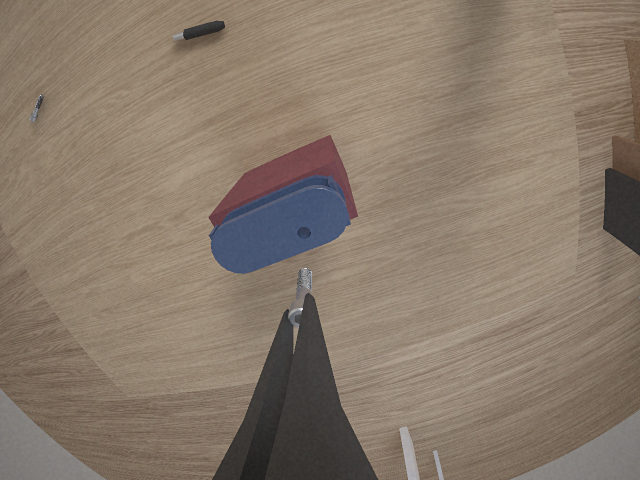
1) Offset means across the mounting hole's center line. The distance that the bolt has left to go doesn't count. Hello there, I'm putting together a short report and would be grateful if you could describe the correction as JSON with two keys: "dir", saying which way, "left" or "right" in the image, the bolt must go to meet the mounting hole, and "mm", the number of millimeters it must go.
{"dir": "left", "mm": 3}

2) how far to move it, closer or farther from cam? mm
closer, 11 mm

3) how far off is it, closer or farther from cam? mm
farther, 11 mm

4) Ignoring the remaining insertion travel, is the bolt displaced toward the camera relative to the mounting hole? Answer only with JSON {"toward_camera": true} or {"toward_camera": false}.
{"toward_camera": false}
